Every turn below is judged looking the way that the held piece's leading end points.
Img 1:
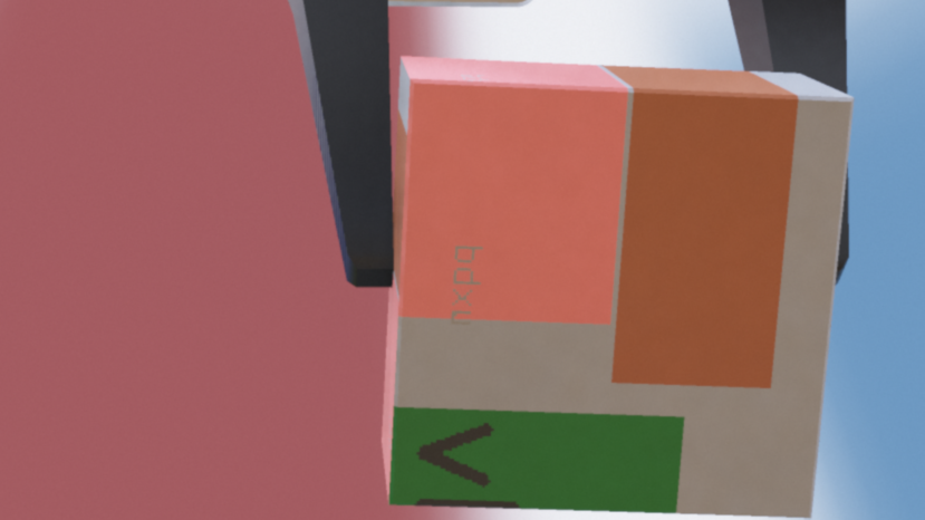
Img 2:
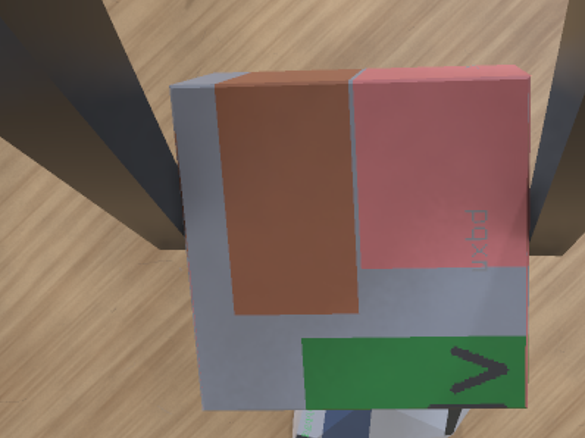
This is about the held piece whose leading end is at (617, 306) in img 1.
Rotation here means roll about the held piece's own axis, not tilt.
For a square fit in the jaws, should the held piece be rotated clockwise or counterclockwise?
clockwise
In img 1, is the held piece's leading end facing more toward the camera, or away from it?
toward
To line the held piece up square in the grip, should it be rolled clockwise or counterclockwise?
clockwise
